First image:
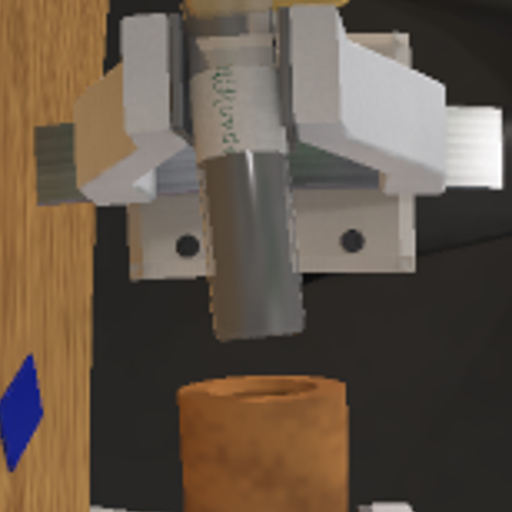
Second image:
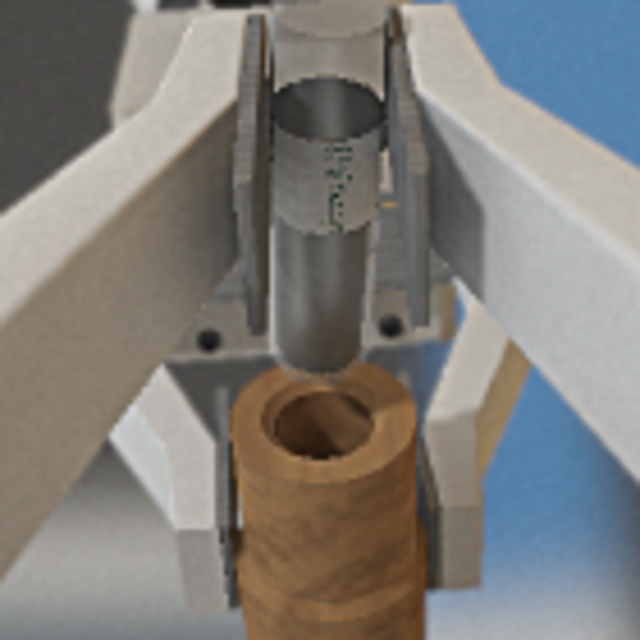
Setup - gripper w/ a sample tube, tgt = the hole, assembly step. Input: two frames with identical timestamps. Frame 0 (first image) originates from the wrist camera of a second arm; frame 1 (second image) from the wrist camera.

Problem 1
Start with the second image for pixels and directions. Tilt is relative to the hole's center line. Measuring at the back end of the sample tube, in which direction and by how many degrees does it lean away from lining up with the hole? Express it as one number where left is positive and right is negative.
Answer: -3.9°
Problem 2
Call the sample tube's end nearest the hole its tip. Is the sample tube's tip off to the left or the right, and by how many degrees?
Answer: The left, 3.9°
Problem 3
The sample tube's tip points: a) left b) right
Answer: a
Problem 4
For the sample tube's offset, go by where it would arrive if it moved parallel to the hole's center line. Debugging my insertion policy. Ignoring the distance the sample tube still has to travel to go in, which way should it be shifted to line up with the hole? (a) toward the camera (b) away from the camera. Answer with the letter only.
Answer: a
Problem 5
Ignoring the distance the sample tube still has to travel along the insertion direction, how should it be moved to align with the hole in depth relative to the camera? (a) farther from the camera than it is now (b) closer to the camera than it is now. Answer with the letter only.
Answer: b
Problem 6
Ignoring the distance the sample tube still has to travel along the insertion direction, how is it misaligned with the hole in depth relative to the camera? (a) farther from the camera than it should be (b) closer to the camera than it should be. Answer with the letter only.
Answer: a
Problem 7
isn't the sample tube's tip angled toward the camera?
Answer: no
